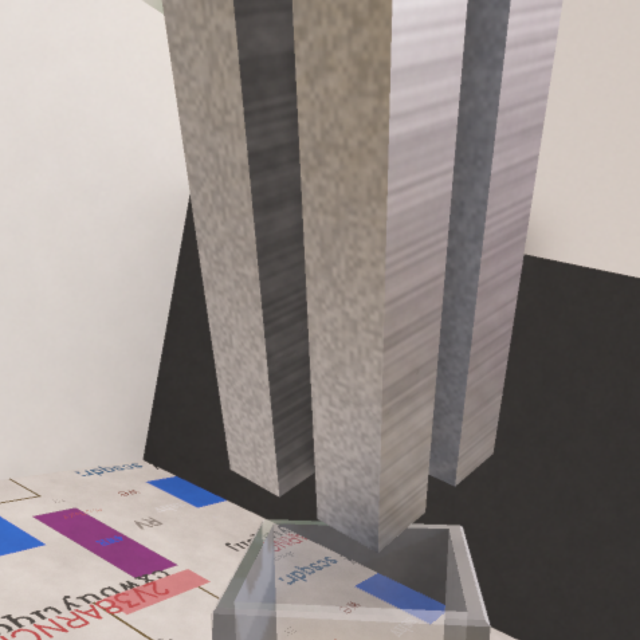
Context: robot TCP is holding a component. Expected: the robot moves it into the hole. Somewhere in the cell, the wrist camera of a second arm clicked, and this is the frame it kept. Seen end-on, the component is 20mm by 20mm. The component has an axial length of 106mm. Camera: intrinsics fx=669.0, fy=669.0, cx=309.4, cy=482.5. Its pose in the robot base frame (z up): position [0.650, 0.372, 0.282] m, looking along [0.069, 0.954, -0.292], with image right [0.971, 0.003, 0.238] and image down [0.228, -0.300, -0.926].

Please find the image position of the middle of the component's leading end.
[361, 461]
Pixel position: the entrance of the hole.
[355, 560]
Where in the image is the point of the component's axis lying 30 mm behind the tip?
[363, 158]
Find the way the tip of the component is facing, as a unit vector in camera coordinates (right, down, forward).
[0.04, 0.79, 0.62]
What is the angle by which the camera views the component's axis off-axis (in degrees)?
54°
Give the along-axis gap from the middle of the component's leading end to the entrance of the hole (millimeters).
9 mm
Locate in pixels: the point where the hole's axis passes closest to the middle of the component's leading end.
[355, 478]
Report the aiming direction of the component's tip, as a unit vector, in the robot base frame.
[0.26, 0.35, -0.90]
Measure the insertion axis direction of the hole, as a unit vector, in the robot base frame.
[0.25, -0.02, -0.97]
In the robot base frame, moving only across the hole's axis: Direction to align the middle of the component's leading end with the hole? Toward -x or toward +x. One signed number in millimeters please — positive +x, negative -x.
-1
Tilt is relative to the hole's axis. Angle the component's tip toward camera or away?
toward
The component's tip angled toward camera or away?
away
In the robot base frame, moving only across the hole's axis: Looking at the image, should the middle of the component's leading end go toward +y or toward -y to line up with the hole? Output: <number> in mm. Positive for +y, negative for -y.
-6
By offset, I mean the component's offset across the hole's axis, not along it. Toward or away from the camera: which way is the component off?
Away from the camera
